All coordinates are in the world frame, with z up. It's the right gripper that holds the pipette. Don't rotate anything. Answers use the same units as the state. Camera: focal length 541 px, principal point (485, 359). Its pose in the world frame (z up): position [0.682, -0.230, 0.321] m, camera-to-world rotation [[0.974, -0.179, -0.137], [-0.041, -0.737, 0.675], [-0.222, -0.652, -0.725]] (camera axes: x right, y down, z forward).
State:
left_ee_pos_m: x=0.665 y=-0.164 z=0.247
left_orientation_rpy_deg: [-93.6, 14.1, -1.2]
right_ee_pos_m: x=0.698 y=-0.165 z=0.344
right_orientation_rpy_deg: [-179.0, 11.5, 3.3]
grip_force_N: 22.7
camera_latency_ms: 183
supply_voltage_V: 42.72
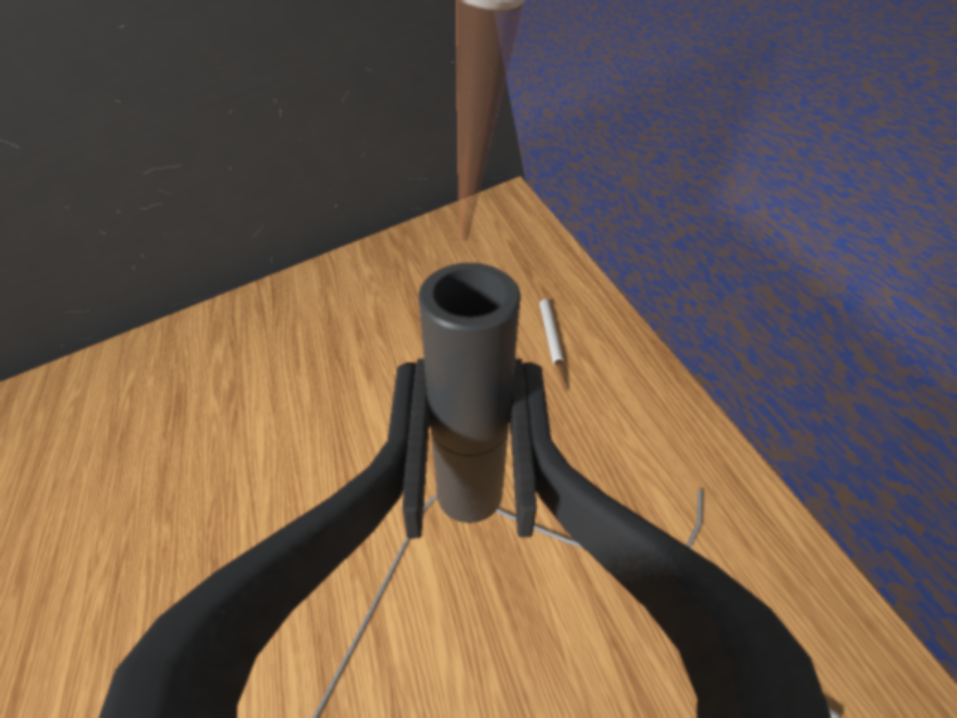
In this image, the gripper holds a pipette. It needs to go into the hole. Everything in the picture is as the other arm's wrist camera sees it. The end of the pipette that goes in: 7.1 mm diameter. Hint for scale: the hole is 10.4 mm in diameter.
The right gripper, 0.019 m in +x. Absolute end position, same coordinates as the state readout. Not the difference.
x=0.717 y=-0.165 z=0.344

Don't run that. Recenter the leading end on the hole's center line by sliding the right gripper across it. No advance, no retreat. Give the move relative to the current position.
x=0.001 y=-0.007 z=0.000
